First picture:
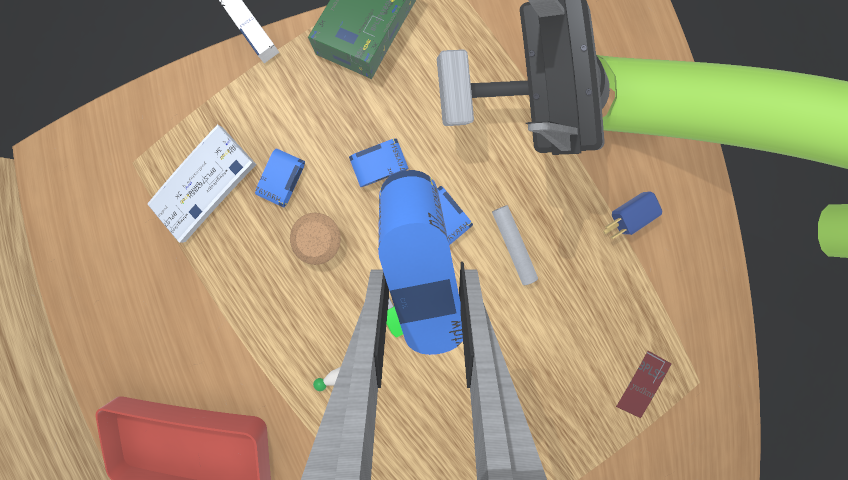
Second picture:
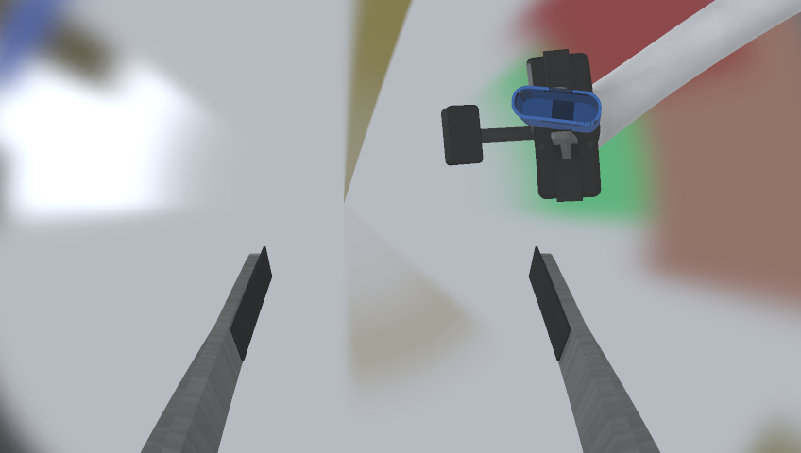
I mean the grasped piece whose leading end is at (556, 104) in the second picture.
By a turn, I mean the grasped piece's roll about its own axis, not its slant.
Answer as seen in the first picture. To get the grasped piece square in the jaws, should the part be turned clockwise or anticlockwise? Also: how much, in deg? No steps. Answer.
Clockwise, 11°
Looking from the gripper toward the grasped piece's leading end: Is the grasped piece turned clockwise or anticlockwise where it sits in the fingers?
Anticlockwise
